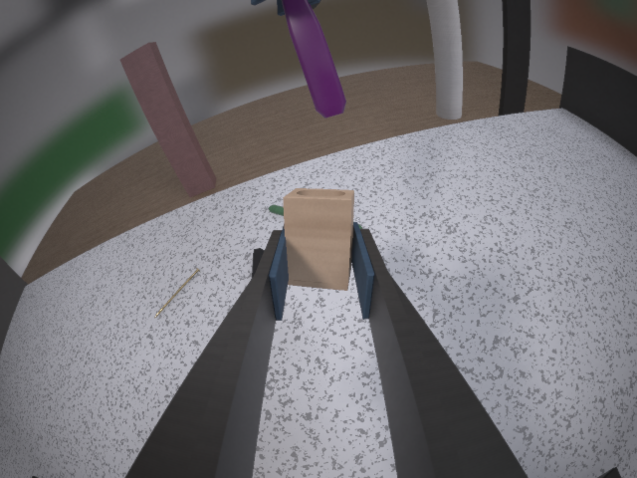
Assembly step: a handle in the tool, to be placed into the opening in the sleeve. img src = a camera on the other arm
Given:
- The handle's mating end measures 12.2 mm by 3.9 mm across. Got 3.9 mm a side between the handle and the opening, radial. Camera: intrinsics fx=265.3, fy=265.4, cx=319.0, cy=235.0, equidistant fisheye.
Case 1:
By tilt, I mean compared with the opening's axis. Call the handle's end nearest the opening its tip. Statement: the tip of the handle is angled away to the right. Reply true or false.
true
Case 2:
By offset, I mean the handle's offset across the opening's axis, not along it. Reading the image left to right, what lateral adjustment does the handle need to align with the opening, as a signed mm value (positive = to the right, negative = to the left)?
-5.2 mm
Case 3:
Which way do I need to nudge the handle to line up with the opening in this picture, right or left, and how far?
Left, 5.2 mm
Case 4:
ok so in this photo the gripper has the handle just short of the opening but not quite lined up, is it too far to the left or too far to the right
too far to the right
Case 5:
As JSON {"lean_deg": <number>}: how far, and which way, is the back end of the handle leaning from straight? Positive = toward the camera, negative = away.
{"lean_deg": 4}
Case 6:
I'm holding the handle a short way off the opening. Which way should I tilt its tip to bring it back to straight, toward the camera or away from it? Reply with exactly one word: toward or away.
toward
